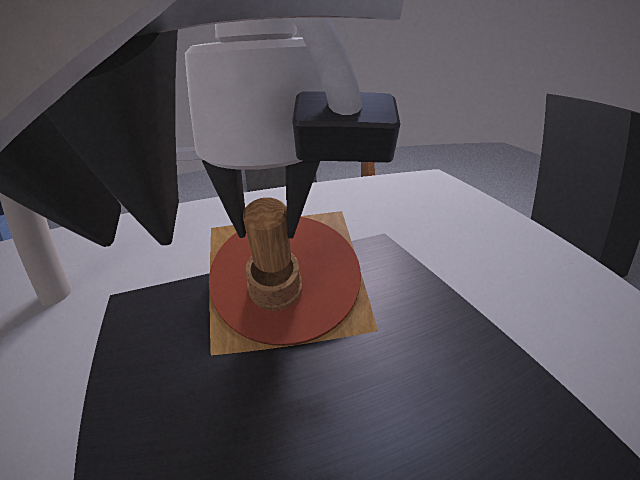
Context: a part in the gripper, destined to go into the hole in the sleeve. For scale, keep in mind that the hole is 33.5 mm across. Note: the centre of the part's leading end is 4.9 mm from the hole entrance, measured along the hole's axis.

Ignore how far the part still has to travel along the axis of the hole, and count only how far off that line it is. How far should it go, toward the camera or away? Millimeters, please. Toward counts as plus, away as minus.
+6 mm
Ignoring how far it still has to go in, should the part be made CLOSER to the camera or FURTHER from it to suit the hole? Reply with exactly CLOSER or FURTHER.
CLOSER
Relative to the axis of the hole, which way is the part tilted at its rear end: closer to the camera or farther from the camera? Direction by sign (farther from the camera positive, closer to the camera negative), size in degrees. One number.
0.0
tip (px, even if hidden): (272, 257)
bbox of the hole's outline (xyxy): [250, 250, 293, 286]
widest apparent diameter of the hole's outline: 43 px
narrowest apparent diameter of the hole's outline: 35 px
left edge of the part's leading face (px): (255, 260)
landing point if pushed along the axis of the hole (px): (272, 261)
